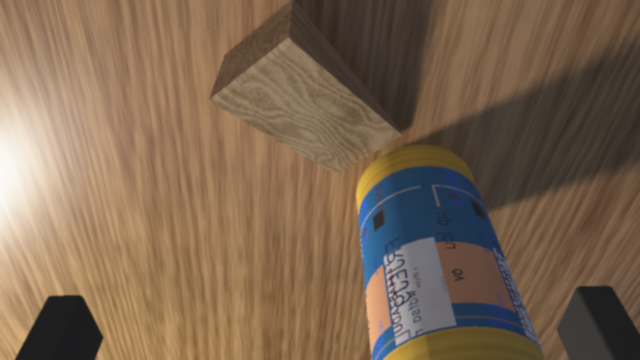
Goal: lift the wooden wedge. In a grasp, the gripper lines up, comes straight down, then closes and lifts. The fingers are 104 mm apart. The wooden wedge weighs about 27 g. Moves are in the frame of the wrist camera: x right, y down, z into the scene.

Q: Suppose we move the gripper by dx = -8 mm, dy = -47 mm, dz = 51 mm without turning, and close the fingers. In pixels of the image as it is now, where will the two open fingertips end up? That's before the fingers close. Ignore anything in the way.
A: (140, 130) and (460, 124)

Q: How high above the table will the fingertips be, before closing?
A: 39 mm

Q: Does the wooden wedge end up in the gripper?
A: No.
